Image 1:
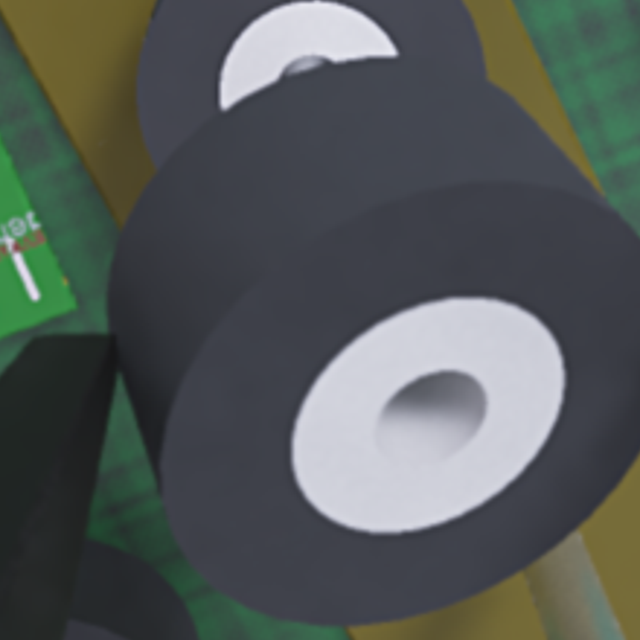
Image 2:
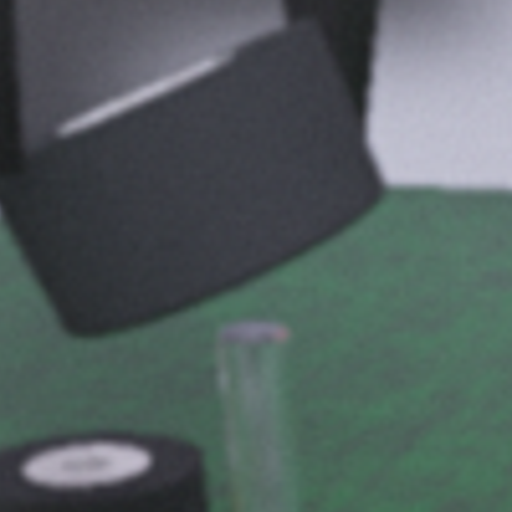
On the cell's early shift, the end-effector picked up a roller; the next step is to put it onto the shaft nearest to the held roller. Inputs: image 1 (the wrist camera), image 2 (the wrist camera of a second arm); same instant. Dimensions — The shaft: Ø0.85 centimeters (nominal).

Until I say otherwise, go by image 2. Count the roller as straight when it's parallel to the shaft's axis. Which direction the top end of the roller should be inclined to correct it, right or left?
It should be inclined to the right.
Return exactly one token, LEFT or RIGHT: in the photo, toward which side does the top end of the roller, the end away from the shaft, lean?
LEFT
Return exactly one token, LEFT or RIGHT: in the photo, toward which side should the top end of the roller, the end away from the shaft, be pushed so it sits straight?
RIGHT
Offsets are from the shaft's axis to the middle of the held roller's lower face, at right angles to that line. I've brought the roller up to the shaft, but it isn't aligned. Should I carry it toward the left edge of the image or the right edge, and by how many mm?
The right edge, 2 mm
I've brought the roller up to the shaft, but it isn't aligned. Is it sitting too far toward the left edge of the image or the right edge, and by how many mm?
The left edge, 2 mm
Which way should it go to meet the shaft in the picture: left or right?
Right
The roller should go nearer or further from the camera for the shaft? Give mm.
Nearer, 2 mm.
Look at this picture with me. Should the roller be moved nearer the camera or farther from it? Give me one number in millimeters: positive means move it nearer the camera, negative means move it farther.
+2 mm
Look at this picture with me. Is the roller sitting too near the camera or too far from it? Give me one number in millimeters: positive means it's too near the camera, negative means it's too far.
-2 mm
